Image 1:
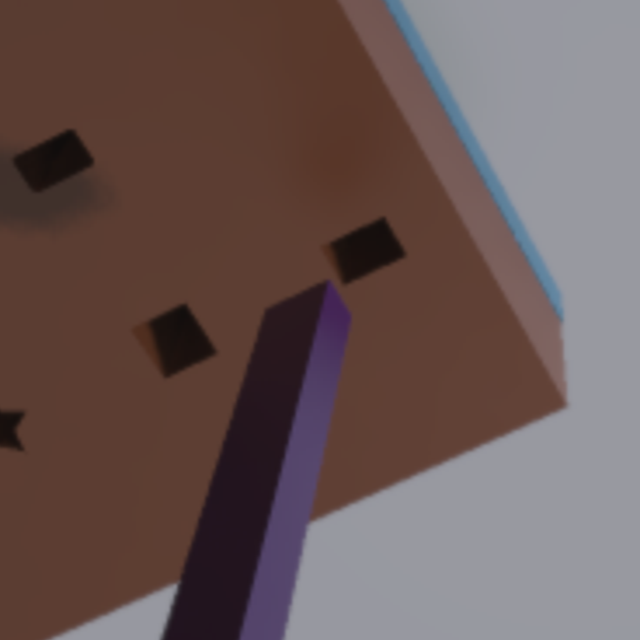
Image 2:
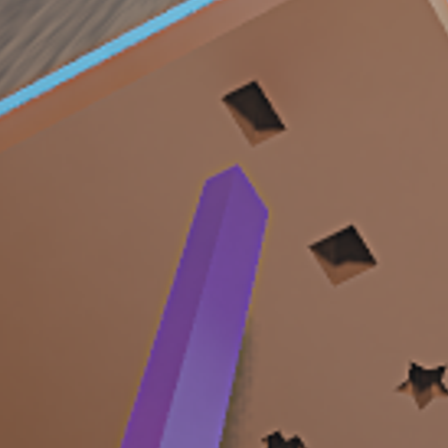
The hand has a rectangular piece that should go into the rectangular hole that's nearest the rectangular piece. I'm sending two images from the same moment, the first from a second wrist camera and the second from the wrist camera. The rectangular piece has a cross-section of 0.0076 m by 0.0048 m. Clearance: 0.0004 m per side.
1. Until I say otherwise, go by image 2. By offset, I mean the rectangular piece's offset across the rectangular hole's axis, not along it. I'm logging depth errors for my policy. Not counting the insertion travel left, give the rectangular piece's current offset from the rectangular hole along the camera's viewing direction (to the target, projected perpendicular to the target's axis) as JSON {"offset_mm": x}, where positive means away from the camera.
{"offset_mm": 5}
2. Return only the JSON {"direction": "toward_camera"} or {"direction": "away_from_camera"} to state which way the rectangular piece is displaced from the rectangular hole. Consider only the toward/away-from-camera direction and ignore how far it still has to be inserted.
{"direction": "away_from_camera"}
